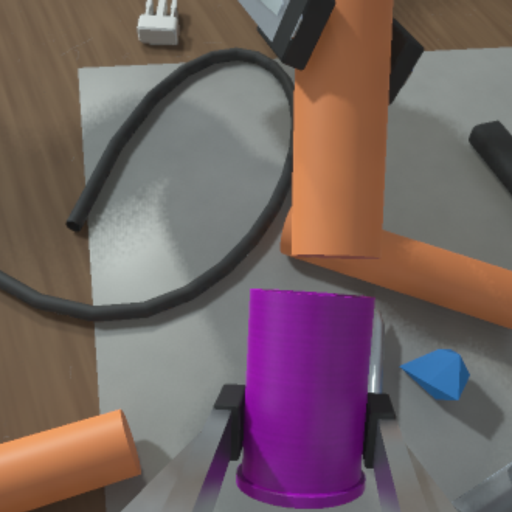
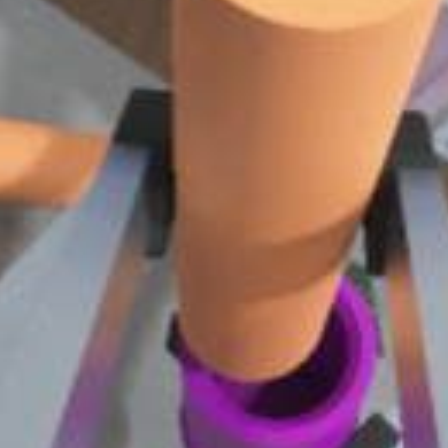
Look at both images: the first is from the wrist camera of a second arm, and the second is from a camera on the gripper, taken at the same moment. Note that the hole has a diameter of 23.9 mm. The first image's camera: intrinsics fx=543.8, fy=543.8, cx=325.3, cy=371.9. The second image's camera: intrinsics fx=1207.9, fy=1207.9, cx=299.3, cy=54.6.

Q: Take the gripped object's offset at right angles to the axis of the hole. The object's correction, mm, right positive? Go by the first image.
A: -5.5 mm
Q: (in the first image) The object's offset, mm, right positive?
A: 5.5 mm
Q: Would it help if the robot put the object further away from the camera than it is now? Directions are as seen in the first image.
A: No
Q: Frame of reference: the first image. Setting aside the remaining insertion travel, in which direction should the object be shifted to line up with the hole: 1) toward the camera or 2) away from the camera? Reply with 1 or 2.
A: 1
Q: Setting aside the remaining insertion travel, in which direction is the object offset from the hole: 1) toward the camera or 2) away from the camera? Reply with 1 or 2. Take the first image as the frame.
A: 2
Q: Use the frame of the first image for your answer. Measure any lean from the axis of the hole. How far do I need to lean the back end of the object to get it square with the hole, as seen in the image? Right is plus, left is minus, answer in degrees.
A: 2°
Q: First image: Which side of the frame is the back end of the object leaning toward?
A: Left
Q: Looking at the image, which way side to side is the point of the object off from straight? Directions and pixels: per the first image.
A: Right
